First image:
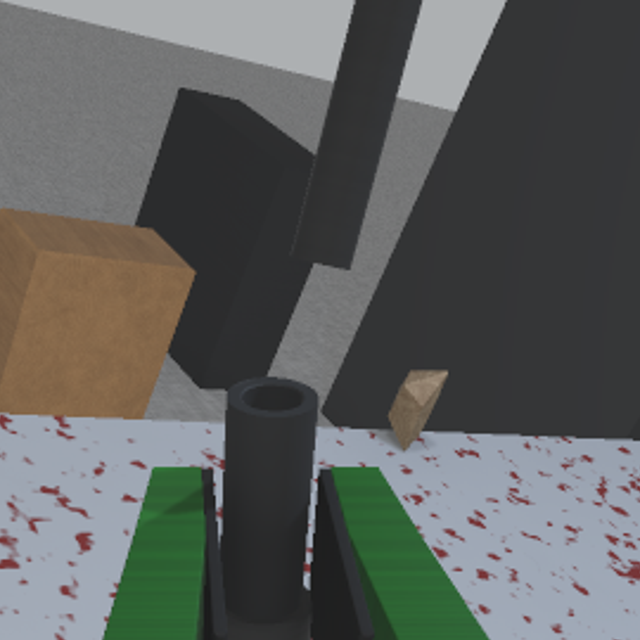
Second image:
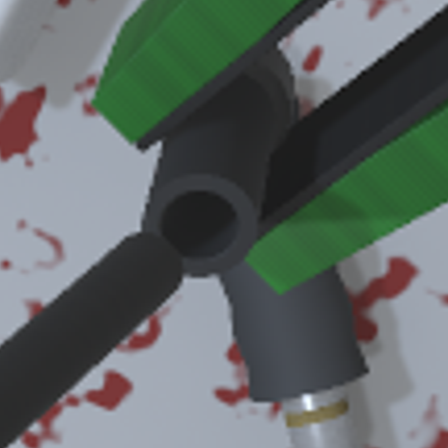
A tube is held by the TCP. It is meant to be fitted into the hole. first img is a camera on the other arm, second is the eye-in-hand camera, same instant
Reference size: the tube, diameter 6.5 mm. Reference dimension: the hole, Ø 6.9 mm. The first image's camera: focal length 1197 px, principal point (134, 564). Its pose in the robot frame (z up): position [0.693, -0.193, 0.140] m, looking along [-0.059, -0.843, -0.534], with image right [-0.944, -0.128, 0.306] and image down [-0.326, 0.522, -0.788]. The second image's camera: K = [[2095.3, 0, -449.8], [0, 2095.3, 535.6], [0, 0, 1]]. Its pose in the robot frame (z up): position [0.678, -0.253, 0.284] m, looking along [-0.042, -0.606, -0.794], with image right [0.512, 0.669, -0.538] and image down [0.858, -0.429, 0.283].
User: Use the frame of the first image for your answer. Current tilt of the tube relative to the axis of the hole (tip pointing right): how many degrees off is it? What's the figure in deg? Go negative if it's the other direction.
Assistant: -11

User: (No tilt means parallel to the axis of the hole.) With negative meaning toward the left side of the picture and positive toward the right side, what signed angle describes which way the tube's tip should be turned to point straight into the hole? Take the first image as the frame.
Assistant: +11°

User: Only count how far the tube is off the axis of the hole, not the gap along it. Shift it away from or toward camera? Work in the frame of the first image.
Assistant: Toward

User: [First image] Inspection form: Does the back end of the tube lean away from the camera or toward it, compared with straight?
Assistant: The back end leans 17° away from the camera.

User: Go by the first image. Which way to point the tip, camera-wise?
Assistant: Away from the camera.

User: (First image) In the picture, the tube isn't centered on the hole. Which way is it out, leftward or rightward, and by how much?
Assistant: Rightward, 4 mm

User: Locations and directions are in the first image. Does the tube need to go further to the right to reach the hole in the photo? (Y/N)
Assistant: N
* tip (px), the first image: (320, 263)
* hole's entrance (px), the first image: (272, 396)
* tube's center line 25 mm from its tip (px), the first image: (385, 11)
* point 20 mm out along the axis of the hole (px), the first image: (283, 221)
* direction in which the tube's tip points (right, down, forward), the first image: [-0.22, 0.93, 0.30]
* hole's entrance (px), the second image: (199, 226)
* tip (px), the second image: (148, 266)
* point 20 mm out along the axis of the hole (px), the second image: (179, 321)
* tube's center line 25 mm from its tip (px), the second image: (7, 392)
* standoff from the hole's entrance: 15 mm
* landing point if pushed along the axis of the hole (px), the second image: (166, 196)
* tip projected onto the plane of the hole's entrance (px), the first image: (309, 395)

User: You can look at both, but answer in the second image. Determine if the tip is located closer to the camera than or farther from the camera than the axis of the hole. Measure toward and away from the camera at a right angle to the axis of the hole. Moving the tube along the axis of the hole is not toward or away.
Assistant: closer
